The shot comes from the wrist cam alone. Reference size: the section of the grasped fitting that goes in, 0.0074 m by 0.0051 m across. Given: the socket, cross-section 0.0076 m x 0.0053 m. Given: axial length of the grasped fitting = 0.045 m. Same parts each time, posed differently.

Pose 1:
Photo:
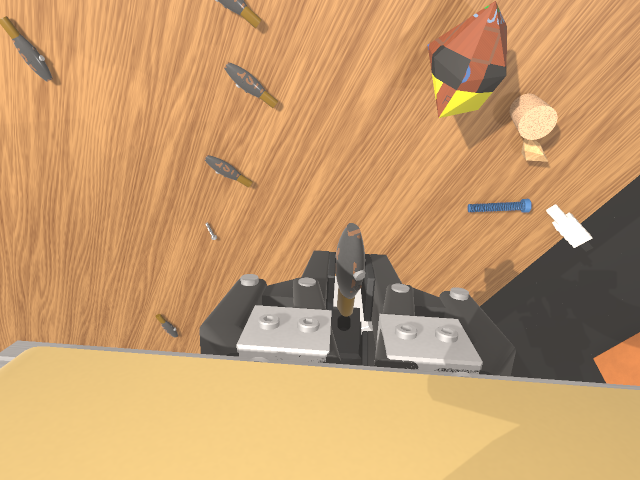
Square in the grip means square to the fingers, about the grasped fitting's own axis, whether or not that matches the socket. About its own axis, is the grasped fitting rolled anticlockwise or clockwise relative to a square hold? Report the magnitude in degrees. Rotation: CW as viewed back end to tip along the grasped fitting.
29° anticlockwise
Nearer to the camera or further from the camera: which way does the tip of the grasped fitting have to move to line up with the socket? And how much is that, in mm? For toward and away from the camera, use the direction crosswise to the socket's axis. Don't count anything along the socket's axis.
0.1 mm nearer
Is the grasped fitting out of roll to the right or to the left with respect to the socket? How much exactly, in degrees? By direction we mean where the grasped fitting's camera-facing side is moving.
29° right
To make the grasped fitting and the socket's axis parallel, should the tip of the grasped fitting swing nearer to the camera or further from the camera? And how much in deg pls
3° nearer

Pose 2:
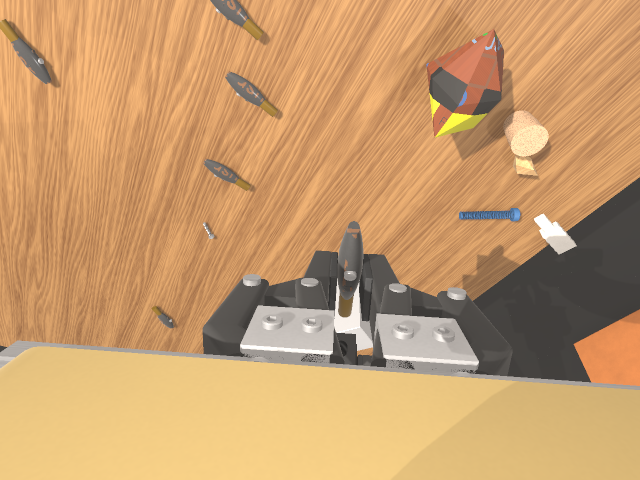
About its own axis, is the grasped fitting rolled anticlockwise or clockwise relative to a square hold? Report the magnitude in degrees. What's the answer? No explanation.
0°
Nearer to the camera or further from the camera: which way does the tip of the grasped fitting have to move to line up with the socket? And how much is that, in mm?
2.1 mm nearer
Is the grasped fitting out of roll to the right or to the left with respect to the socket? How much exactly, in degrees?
0°
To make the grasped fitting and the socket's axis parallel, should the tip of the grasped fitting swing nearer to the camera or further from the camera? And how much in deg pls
1° further

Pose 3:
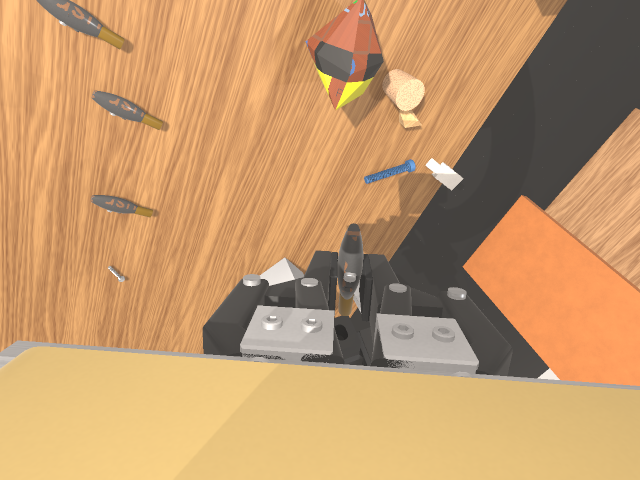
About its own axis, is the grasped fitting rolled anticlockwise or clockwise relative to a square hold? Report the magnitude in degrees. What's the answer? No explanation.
0°
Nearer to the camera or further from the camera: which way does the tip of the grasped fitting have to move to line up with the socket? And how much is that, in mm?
1.1 mm further
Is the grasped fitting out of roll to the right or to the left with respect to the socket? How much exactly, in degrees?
24° left
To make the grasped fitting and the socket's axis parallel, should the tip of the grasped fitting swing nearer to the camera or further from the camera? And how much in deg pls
0°

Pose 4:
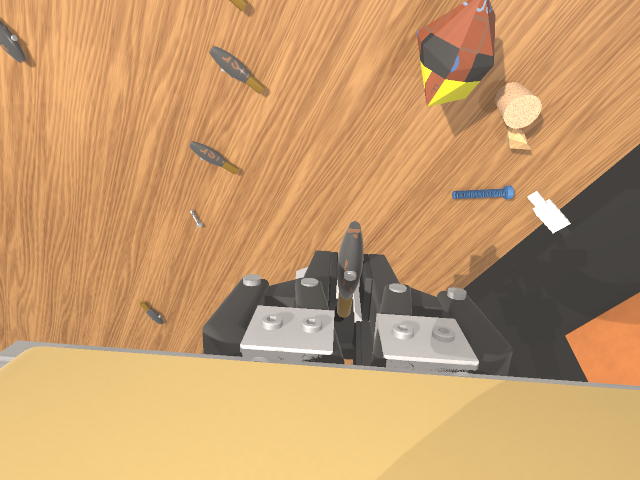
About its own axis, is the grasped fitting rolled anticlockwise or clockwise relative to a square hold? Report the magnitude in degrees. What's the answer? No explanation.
0°
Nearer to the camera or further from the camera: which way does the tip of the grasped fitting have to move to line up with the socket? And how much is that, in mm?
4.0 mm further
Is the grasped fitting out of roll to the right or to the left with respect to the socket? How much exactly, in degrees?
2° left
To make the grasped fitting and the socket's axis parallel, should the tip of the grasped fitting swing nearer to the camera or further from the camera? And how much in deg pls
1° further

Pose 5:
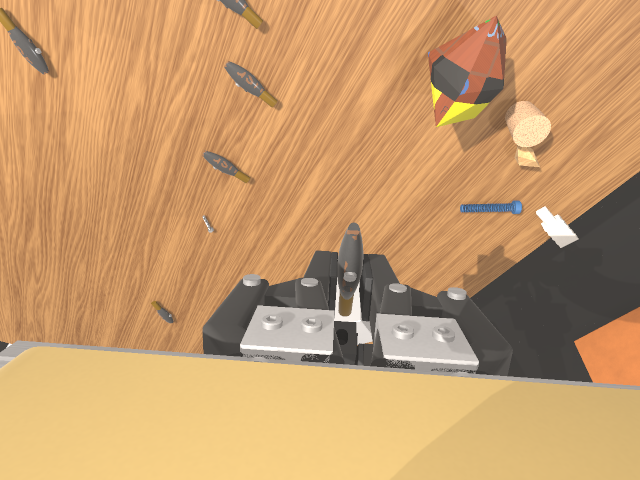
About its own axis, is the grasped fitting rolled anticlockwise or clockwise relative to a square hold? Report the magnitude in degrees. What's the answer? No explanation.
0°
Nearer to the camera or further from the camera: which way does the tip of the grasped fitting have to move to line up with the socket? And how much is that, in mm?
0.0 mm
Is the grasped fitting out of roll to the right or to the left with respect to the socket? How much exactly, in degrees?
0°
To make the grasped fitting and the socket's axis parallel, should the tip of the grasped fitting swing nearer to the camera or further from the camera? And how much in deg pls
0°

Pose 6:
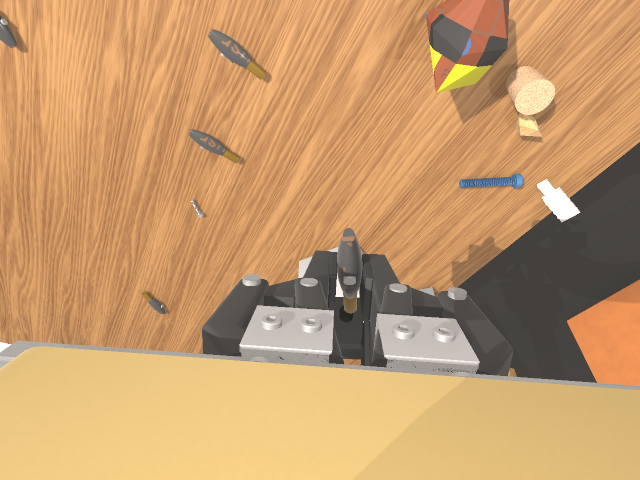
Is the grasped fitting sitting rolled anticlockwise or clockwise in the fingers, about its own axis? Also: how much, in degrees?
2° anticlockwise
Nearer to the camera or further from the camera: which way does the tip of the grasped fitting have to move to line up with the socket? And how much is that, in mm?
1.7 mm nearer
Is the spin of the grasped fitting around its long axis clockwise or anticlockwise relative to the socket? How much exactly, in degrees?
0°
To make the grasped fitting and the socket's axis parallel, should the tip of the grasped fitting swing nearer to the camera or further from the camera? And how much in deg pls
4° nearer

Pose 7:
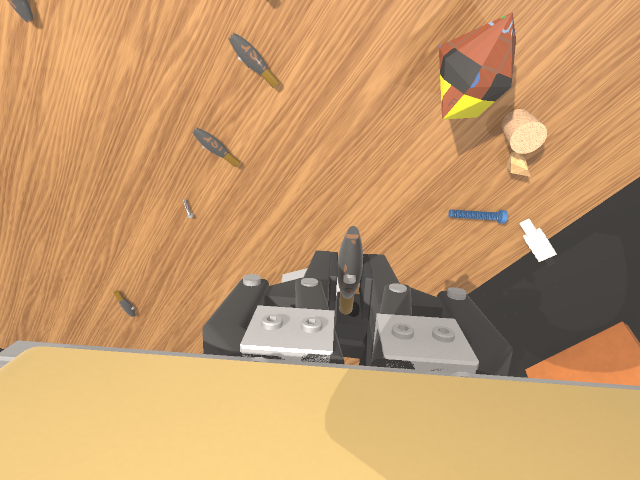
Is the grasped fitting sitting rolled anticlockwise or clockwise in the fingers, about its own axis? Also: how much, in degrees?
0°
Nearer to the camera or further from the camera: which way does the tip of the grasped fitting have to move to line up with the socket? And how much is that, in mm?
2.2 mm further
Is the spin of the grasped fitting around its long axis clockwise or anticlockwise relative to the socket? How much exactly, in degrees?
0°
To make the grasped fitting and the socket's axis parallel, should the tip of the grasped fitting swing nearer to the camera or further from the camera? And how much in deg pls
8° nearer
